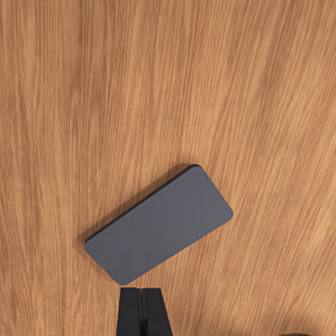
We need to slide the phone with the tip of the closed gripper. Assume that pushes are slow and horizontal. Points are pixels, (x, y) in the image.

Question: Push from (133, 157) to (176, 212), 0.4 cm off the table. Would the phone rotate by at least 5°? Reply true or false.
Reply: true

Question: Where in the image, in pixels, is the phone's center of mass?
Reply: (156, 229)

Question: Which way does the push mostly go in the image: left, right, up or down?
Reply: down
